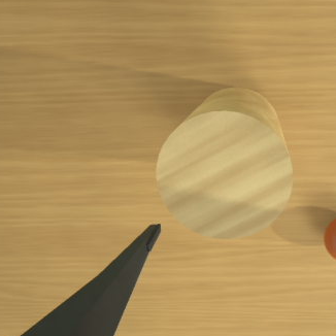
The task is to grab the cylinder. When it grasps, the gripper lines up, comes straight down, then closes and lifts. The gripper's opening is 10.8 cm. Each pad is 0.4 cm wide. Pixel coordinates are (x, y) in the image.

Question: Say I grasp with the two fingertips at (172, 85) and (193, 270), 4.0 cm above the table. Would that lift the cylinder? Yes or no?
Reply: No
